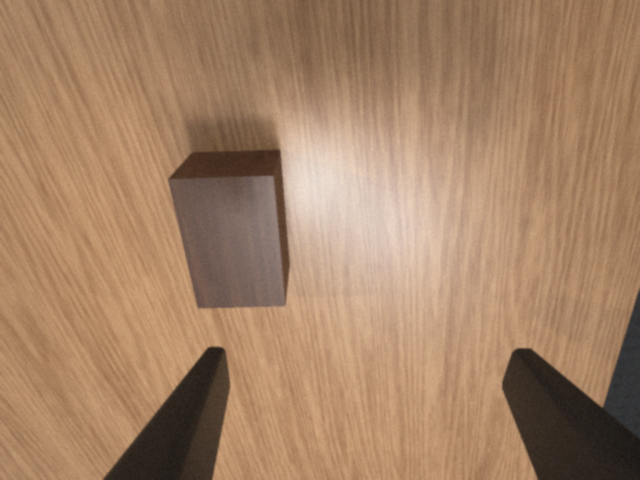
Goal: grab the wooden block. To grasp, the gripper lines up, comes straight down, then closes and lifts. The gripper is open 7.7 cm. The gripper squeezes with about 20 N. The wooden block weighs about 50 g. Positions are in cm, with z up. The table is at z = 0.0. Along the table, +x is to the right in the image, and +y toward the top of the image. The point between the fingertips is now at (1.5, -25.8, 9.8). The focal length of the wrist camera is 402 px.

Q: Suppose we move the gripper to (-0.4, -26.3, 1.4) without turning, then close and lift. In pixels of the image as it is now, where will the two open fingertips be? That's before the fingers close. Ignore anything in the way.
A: (222, 235) and (388, 236)

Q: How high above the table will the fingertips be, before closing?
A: 1.4 cm

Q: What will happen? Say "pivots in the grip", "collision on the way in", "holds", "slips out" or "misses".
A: collision on the way in

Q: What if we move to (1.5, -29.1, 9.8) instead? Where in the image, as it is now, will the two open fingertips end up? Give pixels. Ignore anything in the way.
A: (239, 441) and (482, 442)

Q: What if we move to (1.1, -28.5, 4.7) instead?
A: (249, 320) and (432, 320)

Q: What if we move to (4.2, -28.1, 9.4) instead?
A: (323, 412) and (568, 412)

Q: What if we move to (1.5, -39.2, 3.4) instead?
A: (275, 447) and (408, 447)

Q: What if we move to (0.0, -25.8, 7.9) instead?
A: (190, 322) and (434, 323)

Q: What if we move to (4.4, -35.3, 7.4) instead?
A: (327, 479) and (500, 479)

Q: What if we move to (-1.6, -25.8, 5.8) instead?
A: (162, 282) and (375, 283)
